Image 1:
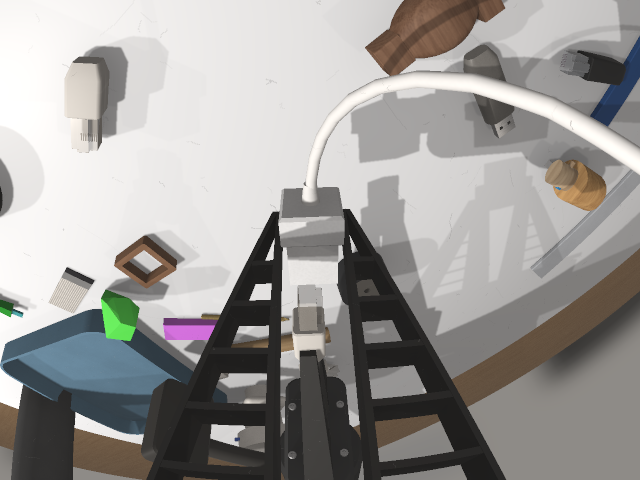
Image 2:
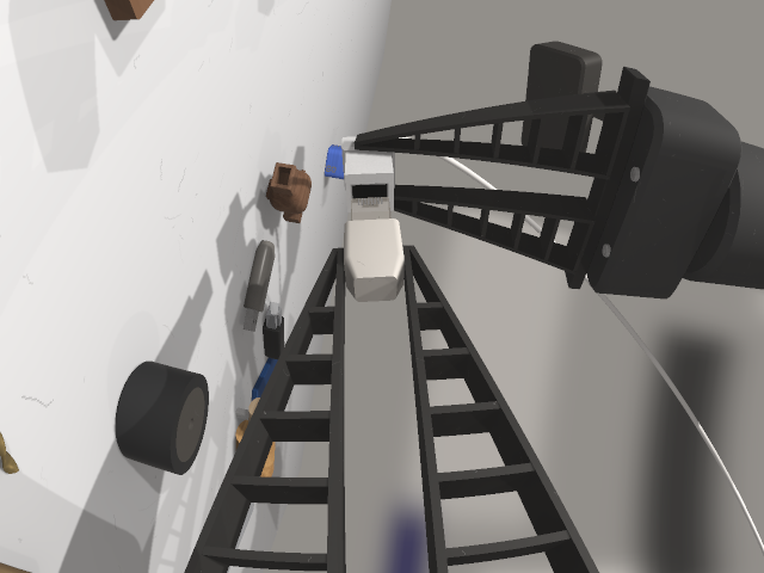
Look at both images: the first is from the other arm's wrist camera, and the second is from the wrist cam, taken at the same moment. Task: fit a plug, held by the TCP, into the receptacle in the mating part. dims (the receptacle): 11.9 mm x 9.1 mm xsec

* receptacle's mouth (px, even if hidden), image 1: (313, 268)
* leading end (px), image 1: (306, 292)
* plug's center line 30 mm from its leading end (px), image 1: (309, 343)
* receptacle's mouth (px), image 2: (369, 193)
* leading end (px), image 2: (370, 205)
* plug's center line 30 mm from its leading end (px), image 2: (374, 272)
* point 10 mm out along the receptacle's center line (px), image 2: (370, 210)
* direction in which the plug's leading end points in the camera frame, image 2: [-0.06, -0.71, 0.70]
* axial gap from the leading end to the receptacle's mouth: 11 mm
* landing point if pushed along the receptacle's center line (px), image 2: (369, 186)
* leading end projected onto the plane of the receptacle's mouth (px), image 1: (305, 268)

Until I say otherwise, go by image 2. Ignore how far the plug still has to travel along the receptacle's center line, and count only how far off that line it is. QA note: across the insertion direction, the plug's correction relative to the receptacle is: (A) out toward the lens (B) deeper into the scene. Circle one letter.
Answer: B

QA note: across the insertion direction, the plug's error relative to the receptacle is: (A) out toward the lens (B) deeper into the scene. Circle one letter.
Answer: A
